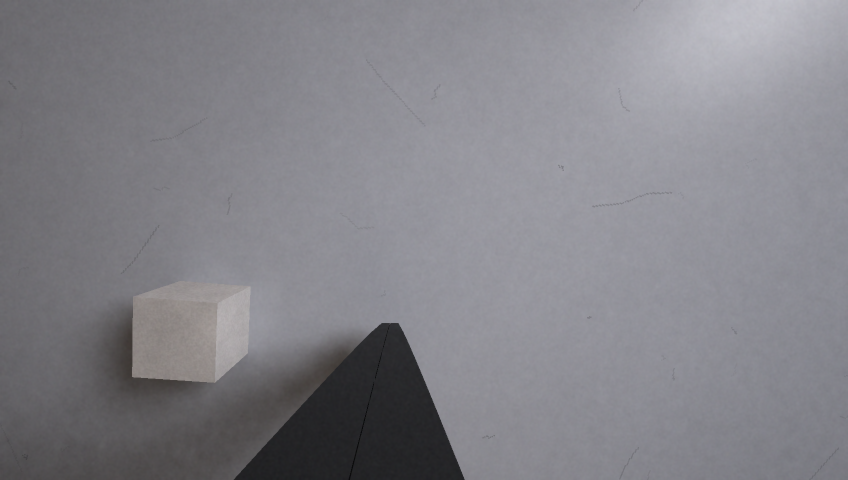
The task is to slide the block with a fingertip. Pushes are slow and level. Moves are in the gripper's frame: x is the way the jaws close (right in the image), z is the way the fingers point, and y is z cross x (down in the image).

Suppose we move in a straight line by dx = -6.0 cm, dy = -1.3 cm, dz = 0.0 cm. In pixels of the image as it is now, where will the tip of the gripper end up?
(228, 307)

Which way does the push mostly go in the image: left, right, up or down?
left

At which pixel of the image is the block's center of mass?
(196, 327)

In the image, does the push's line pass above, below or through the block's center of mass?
Above it

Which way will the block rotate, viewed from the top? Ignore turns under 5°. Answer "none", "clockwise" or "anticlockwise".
anticlockwise

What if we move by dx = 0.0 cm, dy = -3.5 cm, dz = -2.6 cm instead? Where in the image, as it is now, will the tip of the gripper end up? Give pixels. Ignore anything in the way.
(384, 261)
